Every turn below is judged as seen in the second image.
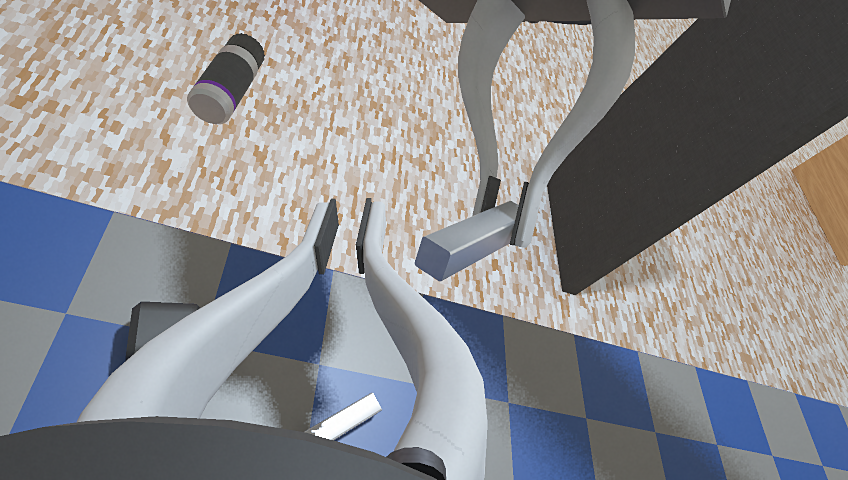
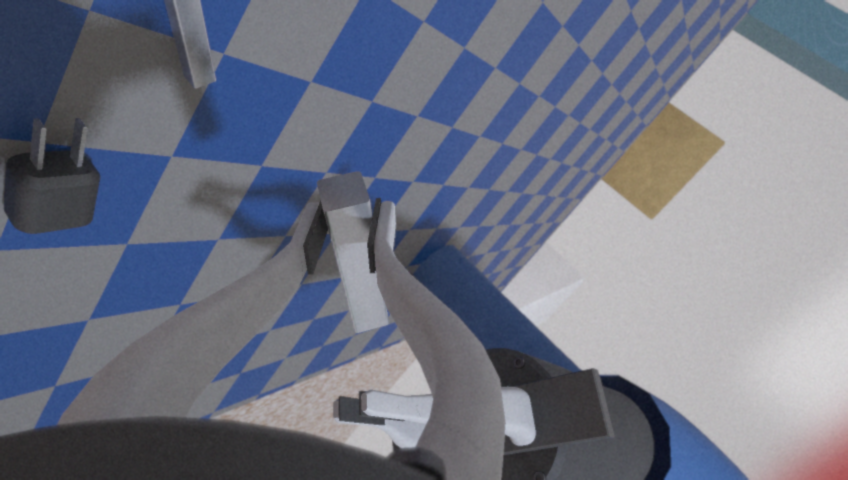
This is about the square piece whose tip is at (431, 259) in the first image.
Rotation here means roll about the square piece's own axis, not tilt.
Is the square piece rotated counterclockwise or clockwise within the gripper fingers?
Counterclockwise
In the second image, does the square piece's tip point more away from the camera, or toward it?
Away
